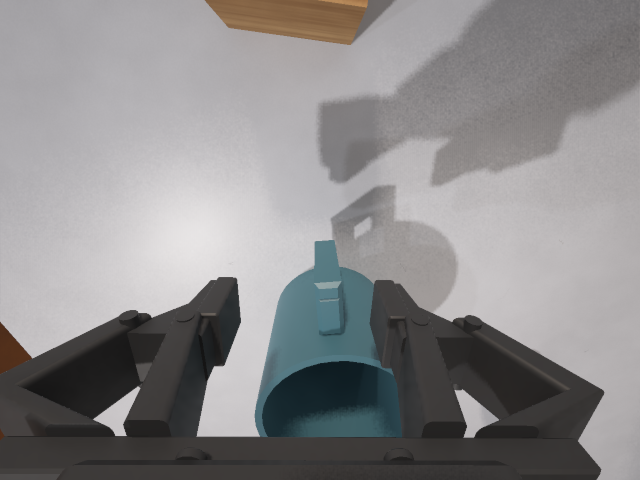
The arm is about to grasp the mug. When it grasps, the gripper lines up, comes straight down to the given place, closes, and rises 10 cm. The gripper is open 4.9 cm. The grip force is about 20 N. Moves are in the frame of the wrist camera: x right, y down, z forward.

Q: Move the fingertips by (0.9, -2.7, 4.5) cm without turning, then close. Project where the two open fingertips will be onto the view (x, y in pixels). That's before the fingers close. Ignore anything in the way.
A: (280, 232) and (372, 234)

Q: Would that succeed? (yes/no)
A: no
